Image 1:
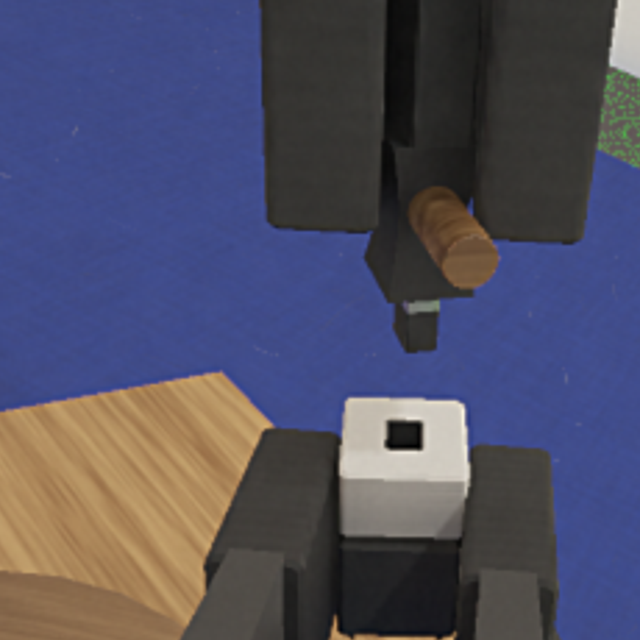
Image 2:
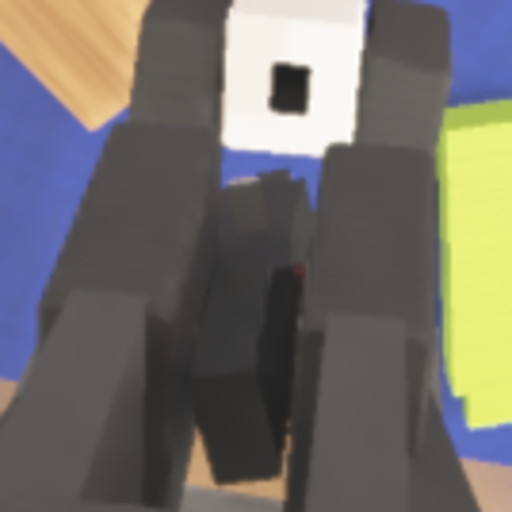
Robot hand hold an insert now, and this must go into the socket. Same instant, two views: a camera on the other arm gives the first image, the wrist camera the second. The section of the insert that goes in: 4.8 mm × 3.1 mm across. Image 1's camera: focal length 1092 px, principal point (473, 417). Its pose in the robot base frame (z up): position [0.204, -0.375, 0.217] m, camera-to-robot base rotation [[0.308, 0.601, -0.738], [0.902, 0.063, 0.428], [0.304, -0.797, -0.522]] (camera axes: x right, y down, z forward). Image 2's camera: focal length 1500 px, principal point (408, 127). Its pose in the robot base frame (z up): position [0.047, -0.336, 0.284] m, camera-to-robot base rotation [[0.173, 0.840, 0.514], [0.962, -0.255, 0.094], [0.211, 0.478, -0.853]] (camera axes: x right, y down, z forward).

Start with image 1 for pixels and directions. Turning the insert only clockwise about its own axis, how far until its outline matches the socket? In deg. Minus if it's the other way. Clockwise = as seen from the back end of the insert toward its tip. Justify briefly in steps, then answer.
Across its tip, its midline runs from (398, 341) to (430, 339)
Matched to the socket, that would run from (398, 339) to (430, 341)
So it's rolled about 15° counterclockwise
So: 15
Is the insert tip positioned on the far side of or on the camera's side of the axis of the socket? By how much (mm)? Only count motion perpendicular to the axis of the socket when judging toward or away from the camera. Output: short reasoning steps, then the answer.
Image 1: tip at (414, 340), socket at (404, 434)
Image 2: tip at (278, 191), socket at (290, 89)
Let g be the gap along the axis, d the offset away from image 1's camera, and s the offset to the right in image 1
s ≈ 0.4 mm
In image 1 it looks 9.0 mm out along the axis: 0.82 g + 0.57 d = 9.0
In image 2 it looks 9.4 mm out along the axis: 0.45 g - 0.89 d - 0.07 s = 9.4
Solving: g = 13.6 mm, d = -3.7 mm
So: 3.7 mm to the camera's side
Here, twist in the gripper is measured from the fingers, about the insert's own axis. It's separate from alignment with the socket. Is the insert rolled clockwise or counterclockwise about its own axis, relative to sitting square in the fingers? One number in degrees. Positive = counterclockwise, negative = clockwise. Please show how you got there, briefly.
Across its tip, its midline runs from (398, 341) to (430, 339)
Square in the fingers, that would run from (398, 339) to (430, 341)
So it's rolled about 15° counterclockwise
So: 15
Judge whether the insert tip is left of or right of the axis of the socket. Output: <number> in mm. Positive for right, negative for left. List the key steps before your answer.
Tip at (414, 340), socket at (404, 434)
Gap along the axis ≈ 13.6 mm
Pushed straight in, it lands at (408, 456)
Its miss has a component of 4.3 px right
Scale that way ≈ 9.67 px/mm
Offset = 4.3 / 9.67 = 0.4 mm
So: 0.4
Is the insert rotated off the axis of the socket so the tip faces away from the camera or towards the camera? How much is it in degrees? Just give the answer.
0°
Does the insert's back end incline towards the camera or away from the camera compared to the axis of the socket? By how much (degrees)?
0°
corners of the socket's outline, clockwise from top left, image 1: (387, 420), (421, 421), (422, 450), (387, 448)
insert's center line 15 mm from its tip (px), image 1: (422, 191)
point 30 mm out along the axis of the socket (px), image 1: (419, 160)
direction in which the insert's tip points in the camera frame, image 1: [-0.08, 0.83, 0.55]
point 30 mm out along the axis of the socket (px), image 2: (258, 252)
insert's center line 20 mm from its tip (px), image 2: (255, 316)
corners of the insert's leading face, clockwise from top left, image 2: (256, 171), (289, 166), (300, 211), (267, 216)
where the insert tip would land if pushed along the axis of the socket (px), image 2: (291, 123)
